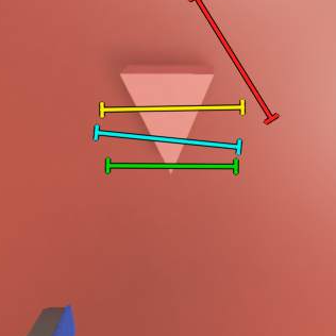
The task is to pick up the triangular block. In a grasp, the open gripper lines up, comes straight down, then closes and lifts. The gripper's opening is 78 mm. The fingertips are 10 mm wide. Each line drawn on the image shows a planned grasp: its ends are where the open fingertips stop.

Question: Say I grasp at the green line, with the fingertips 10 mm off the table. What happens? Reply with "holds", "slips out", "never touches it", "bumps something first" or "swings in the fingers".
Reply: holds
